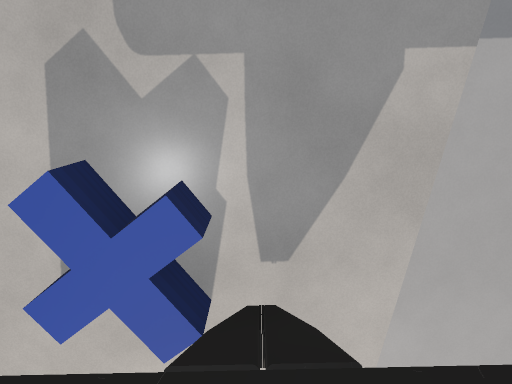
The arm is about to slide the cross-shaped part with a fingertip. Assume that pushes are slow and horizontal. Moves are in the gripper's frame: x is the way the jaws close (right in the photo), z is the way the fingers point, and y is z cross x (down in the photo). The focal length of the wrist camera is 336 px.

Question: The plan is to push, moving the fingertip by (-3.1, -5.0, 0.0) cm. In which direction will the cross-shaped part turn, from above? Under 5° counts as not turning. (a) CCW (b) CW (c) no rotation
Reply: a

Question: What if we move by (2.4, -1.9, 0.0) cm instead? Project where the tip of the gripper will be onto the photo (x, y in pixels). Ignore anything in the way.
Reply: (320, 280)

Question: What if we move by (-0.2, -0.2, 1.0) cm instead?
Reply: (255, 304)

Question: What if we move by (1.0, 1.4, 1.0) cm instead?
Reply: (283, 333)

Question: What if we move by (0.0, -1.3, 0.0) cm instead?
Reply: (260, 293)

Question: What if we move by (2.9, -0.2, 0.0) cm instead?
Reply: (332, 315)
